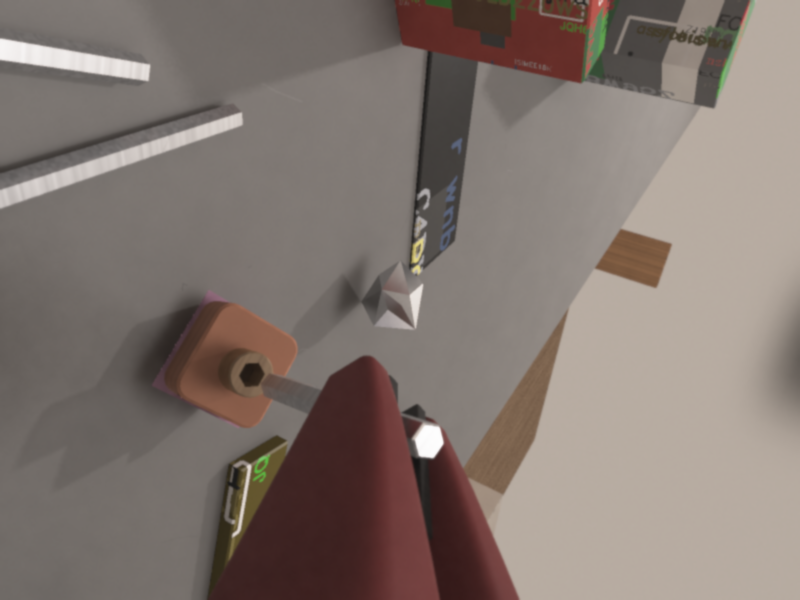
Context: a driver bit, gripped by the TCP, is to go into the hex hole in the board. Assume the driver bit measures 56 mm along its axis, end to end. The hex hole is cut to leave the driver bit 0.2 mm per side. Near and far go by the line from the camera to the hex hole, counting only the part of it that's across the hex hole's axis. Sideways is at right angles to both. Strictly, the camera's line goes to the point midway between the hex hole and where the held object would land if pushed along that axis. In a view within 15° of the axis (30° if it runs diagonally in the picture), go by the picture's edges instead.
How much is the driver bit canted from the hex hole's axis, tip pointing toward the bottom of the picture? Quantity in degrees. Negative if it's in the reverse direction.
1

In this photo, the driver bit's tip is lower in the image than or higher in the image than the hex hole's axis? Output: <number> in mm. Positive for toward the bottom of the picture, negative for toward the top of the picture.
0.5

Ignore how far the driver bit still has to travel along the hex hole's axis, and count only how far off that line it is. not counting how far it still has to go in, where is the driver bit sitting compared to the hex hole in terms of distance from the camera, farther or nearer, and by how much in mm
farther, 1.0 mm

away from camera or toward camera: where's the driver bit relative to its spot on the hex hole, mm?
away from camera, 1.0 mm

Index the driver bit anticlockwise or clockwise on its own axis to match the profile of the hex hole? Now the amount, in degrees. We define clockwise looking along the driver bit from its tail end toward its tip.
12° anticlockwise

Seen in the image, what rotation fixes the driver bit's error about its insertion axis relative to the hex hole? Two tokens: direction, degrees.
anticlockwise 12

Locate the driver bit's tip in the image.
(272, 385)

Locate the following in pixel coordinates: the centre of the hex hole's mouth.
(252, 374)

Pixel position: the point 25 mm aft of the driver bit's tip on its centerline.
(326, 405)

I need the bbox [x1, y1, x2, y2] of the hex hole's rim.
[239, 362, 264, 387]

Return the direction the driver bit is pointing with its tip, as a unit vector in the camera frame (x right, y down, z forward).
[-0.55, -0.03, 0.83]

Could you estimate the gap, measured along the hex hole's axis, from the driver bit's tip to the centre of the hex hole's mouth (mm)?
9.9

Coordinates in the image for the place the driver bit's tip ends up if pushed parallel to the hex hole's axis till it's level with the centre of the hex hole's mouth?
(255, 378)
